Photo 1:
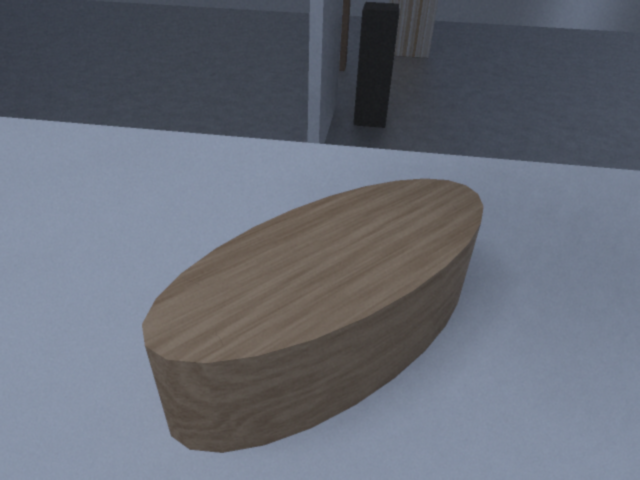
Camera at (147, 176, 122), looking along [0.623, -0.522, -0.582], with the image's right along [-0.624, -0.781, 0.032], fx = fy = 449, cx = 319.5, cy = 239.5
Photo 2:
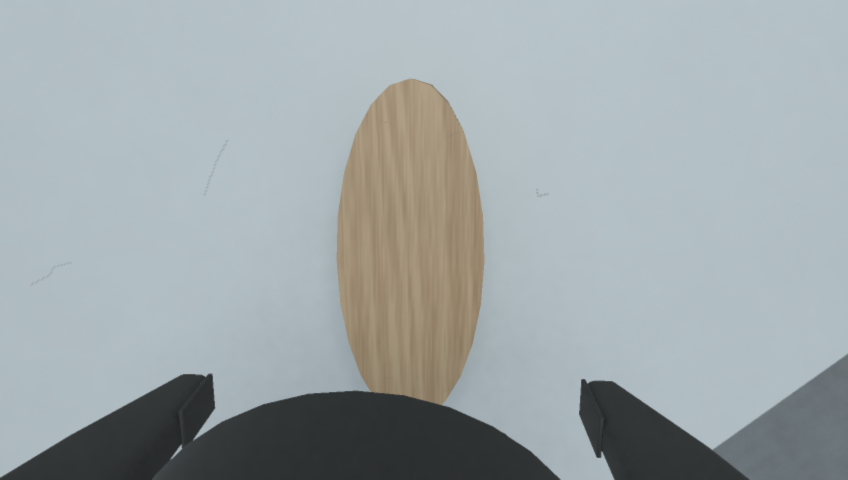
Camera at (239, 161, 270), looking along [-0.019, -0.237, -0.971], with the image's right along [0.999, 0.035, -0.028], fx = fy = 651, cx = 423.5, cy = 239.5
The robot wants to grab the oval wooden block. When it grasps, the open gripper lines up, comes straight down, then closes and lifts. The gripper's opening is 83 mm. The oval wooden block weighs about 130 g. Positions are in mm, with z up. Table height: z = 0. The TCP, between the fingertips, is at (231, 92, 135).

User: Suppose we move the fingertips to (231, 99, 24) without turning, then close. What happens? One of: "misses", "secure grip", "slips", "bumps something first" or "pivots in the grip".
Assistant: secure grip

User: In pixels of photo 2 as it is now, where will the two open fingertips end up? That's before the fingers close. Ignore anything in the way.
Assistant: (309, 242) and (521, 244)

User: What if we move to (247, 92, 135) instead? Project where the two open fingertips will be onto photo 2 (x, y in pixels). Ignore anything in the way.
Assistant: (283, 393) and (651, 400)

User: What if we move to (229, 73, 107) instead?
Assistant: (244, 406) and (545, 411)

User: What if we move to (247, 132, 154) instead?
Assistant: (256, 240) and (707, 244)

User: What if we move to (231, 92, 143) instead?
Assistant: (202, 403) and (586, 410)
